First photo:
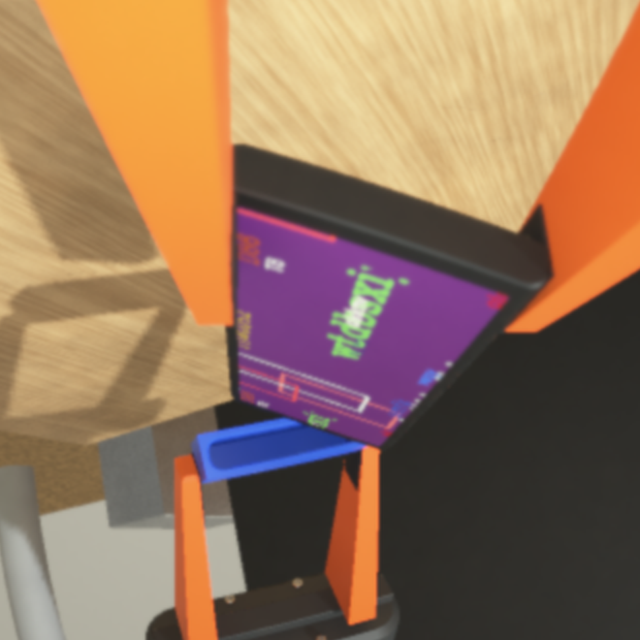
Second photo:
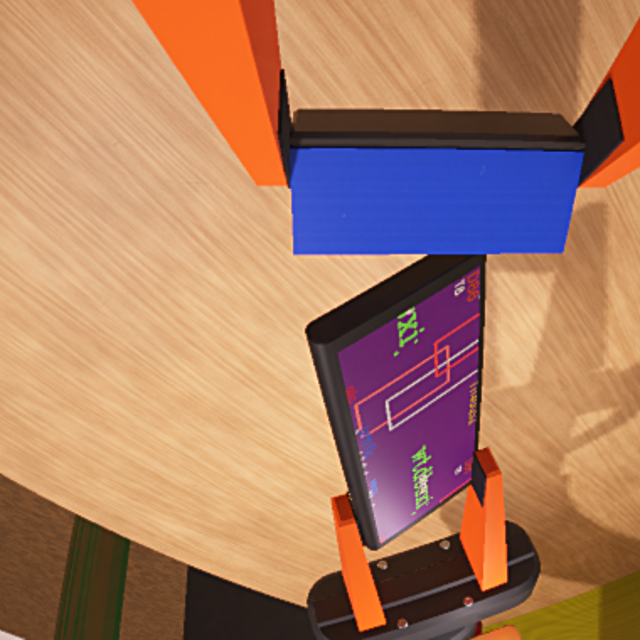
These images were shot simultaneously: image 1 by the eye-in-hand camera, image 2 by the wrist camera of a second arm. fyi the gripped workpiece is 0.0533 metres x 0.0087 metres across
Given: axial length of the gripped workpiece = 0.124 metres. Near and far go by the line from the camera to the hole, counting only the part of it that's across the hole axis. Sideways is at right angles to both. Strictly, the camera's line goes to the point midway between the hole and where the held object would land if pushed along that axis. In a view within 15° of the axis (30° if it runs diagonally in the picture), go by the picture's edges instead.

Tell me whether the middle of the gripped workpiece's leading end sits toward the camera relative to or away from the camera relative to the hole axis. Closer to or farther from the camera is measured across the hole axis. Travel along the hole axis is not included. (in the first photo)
Away
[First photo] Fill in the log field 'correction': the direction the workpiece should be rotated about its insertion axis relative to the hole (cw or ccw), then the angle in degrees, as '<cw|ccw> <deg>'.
ccw 32
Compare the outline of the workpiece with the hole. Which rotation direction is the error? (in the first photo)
Clockwise
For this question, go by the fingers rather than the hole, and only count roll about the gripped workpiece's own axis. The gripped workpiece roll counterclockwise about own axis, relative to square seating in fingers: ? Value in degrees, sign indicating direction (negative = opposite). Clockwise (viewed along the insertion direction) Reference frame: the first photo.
-19
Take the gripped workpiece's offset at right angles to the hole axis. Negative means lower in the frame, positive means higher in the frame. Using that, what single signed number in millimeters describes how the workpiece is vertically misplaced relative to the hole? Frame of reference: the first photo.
+3.4 mm
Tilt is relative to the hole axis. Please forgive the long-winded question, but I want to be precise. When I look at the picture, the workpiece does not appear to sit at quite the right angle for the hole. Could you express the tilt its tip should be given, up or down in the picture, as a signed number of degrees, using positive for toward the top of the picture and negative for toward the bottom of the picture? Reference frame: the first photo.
+9°
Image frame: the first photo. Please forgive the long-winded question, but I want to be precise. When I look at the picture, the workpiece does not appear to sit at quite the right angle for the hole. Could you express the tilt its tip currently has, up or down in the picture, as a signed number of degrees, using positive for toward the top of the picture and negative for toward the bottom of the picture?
-9°
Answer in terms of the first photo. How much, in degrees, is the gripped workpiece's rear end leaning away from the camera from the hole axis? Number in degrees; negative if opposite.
-6
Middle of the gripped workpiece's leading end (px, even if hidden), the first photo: [312, 413]
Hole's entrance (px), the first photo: [289, 439]
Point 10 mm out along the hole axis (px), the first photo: [296, 435]
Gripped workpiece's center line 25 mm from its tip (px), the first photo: [320, 392]
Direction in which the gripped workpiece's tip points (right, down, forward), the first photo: [0.00, 0.32, 0.95]
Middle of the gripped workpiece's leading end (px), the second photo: [400, 283]
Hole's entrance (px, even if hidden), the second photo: [428, 236]
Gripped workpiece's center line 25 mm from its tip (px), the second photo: [407, 349]
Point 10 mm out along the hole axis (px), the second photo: [425, 272]
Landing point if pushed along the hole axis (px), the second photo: [405, 224]
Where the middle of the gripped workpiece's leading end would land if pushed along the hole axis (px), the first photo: [299, 421]
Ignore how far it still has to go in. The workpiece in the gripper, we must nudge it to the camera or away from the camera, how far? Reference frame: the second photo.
To the camera, 4.3 mm.
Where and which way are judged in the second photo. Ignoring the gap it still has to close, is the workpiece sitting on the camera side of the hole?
No
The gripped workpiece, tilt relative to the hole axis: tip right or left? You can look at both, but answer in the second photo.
Left
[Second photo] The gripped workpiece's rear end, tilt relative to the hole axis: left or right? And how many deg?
7 deg right
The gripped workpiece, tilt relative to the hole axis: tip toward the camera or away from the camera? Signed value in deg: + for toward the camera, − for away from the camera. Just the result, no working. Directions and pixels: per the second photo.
8
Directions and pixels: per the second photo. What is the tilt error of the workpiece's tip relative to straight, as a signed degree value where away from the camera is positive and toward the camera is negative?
-8°
